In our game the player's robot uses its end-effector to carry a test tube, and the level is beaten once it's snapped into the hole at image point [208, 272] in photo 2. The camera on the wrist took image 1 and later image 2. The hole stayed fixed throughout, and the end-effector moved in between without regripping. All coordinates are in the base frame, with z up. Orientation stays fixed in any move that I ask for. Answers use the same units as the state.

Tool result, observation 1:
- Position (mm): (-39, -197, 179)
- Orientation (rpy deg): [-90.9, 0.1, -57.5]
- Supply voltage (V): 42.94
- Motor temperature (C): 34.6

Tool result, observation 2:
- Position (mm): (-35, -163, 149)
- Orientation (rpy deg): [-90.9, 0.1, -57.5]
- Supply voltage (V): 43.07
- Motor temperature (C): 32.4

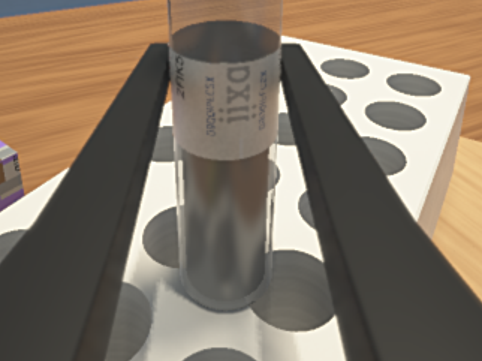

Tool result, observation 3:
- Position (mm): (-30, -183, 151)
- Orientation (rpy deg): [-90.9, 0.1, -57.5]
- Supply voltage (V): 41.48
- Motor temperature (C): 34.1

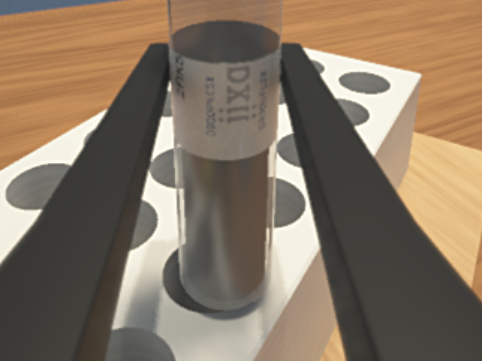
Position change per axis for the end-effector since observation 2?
(5, -20, 2)
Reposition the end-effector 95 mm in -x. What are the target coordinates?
(-125, -183, 151)
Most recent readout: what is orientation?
[-90.9, 0.1, -57.5]
